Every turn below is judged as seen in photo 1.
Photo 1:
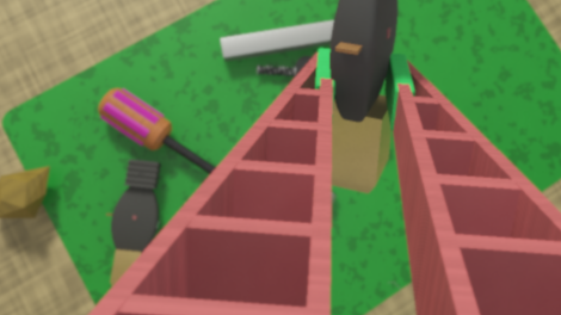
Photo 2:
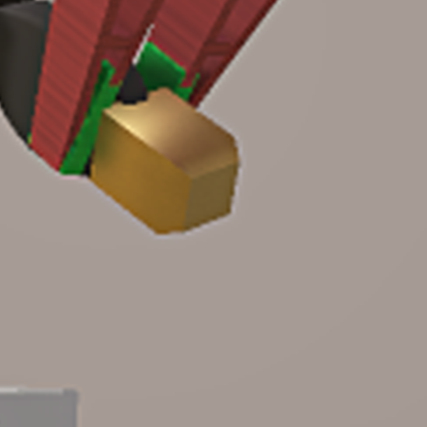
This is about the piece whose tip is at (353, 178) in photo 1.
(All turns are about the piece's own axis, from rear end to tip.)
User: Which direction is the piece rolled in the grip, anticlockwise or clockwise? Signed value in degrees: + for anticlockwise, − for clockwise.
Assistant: -17
